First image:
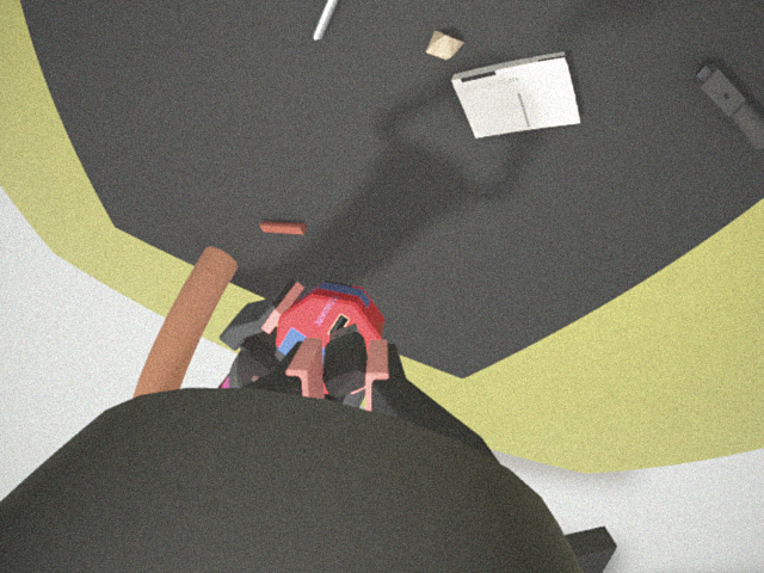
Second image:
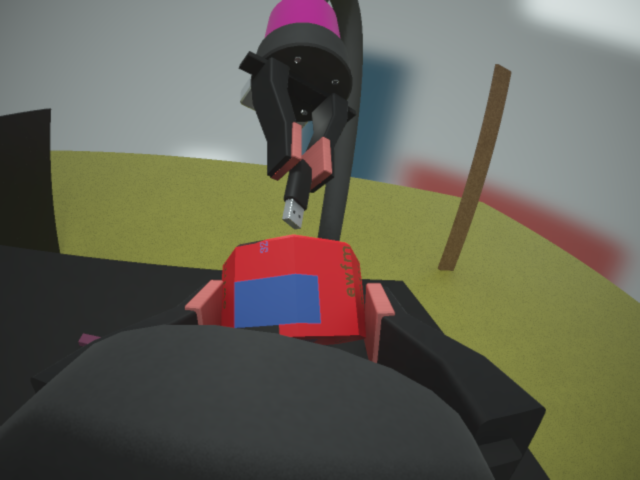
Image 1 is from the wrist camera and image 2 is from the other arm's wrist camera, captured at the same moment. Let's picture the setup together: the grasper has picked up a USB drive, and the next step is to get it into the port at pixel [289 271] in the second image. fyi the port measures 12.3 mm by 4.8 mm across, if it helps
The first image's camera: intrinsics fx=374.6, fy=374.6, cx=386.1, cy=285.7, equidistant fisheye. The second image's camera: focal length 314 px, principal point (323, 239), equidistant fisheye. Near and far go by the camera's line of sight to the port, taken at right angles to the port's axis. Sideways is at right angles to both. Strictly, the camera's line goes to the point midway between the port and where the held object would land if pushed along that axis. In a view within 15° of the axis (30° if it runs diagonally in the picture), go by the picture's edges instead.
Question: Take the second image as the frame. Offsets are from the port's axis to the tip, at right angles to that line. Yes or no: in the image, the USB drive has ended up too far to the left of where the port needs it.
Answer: No
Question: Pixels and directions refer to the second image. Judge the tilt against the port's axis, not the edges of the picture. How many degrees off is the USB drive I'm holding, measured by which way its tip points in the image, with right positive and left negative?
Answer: -10.8°
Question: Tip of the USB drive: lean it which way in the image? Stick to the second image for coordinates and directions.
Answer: Right
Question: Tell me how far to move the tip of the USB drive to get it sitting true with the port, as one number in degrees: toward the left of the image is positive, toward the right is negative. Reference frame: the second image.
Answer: -10.8°
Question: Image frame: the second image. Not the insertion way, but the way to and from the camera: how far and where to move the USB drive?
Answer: 11 mm closer to the camera
